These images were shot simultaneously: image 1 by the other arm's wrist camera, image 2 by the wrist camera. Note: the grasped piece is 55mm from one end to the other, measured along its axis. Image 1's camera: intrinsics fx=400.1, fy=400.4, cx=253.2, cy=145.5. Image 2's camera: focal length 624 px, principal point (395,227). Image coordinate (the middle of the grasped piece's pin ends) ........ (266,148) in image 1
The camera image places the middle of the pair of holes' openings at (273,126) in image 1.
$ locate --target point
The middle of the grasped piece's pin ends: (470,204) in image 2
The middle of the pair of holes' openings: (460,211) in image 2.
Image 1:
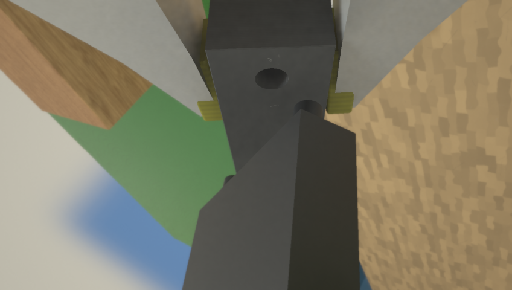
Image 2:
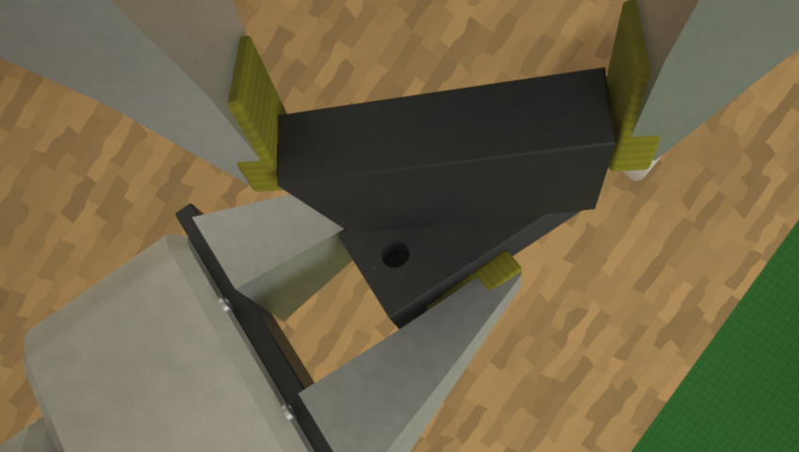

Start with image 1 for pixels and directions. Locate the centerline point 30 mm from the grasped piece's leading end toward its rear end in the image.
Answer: (252,253)
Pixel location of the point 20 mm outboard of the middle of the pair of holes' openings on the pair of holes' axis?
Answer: (274,193)
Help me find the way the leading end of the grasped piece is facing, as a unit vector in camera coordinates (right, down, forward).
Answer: [0.12, -0.81, 0.57]
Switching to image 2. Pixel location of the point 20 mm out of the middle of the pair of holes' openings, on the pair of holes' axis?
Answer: (452,179)
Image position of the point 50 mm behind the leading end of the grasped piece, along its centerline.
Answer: (438,138)
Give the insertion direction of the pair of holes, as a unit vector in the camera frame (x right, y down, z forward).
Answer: [0.18, 0.35, 0.92]
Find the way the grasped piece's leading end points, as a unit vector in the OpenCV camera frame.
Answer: [0.23, 0.20, 0.95]
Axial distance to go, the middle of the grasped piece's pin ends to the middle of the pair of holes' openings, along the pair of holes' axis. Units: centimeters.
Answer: 0.57 cm
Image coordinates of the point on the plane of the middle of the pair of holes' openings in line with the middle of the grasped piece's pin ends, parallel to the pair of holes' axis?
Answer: (472,212)
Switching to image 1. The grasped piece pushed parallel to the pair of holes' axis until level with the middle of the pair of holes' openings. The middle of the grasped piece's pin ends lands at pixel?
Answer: (266,130)
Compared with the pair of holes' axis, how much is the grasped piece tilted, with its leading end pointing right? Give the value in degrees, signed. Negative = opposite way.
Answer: +6
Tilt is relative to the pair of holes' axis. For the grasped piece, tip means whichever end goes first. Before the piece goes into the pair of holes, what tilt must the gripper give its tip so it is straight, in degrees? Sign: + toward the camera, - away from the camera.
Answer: +7°
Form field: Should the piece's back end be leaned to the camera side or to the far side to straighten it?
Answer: The back end should be leaned 7° to the far side.
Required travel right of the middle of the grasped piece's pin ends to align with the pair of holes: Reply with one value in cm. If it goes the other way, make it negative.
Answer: +0.20
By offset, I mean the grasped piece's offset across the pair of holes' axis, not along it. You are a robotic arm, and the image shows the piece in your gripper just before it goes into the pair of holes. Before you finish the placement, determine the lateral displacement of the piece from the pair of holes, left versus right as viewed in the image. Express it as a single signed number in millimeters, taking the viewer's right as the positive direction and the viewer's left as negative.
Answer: -2.0 mm
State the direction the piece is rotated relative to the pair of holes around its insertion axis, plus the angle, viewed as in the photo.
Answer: clockwise, 30°
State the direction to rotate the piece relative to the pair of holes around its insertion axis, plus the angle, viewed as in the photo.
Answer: counterclockwise, 30°
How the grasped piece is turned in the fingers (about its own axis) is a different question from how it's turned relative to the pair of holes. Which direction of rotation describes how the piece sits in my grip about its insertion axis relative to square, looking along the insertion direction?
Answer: Counterclockwise
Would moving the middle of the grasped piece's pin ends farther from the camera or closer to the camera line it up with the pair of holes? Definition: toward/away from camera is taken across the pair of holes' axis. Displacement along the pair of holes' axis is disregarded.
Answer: closer
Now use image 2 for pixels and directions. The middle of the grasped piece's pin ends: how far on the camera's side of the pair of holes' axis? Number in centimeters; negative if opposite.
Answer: +0.10
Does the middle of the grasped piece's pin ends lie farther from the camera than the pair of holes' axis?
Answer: no
